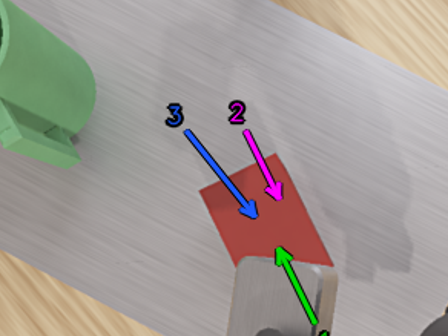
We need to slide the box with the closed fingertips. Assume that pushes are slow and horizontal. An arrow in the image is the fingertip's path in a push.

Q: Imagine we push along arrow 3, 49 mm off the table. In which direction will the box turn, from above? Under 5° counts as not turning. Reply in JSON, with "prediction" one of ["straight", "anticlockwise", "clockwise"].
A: {"prediction": "straight"}
